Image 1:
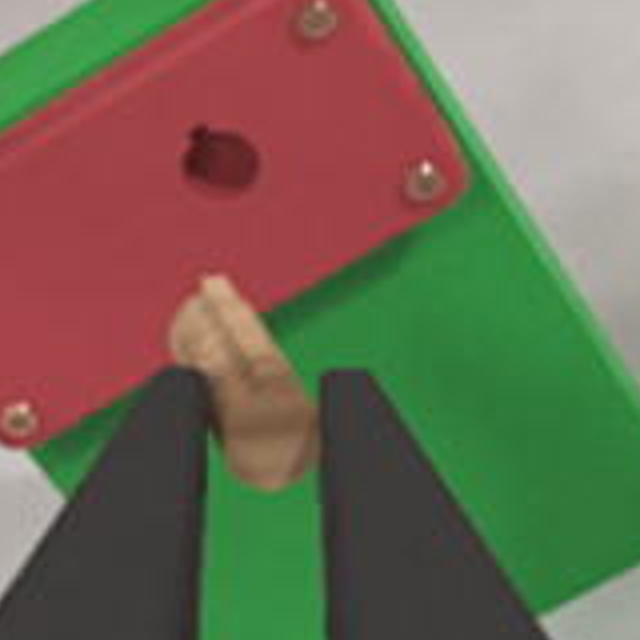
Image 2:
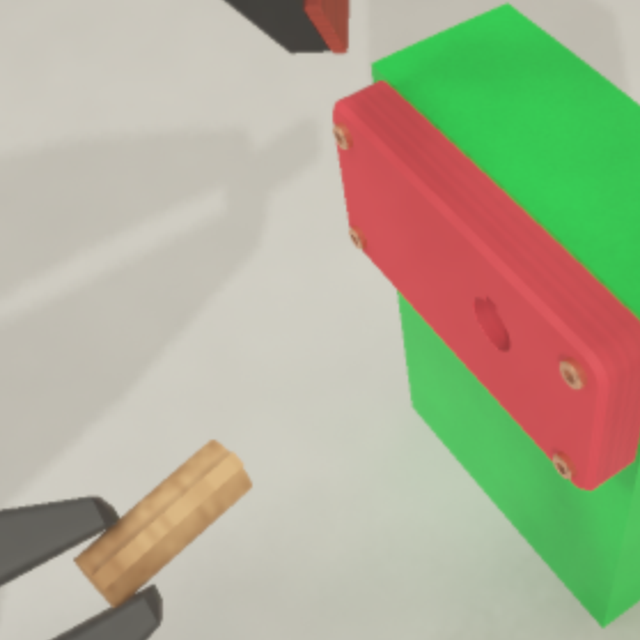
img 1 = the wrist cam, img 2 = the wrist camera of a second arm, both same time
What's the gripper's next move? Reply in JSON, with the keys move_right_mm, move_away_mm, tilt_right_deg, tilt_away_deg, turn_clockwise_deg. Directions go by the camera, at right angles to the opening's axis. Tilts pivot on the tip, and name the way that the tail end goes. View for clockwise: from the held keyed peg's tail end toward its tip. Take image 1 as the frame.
{"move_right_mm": 2.2, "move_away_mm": 2.5, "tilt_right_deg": -10, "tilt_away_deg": 8, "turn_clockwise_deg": -32}
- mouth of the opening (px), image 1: [220, 167]
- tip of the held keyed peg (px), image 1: [214, 334]
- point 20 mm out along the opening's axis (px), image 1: [227, 239]
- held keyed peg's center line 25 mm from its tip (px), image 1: [271, 435]
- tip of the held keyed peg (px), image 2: [231, 464]
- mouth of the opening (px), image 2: [491, 325]
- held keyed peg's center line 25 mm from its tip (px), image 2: [99, 580]
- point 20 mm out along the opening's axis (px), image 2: [384, 390]
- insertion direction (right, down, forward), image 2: [0.78, -0.49, 0.37]
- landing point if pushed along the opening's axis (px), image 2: [487, 308]
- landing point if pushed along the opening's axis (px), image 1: [201, 150]
